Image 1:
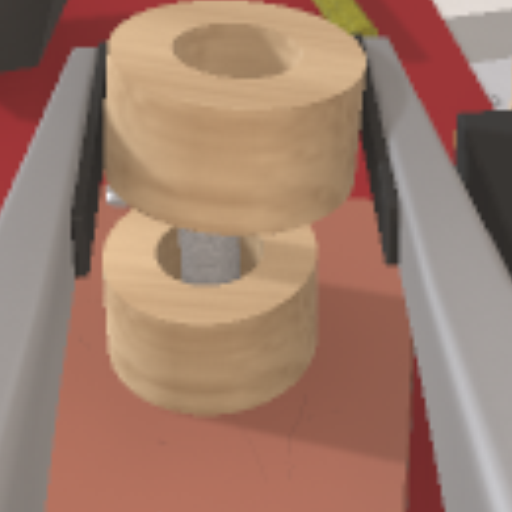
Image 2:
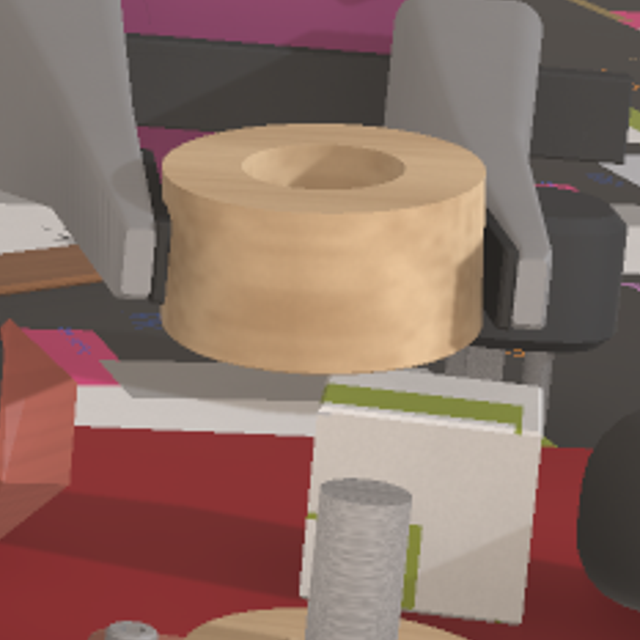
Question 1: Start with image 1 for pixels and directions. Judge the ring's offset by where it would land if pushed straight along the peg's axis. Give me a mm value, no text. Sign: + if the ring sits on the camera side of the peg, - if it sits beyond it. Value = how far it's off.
23.0
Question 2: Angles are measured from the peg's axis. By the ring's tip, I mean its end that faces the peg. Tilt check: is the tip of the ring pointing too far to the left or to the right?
left
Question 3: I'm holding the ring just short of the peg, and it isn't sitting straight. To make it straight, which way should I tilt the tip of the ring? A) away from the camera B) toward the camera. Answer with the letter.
A
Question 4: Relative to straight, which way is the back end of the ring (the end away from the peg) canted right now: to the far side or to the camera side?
Far side
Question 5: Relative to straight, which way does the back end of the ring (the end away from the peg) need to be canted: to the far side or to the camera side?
Camera side
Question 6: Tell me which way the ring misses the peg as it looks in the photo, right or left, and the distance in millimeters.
Right, 3.4 millimeters
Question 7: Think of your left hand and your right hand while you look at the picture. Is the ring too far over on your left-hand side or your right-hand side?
It's too far over on the right-hand side.
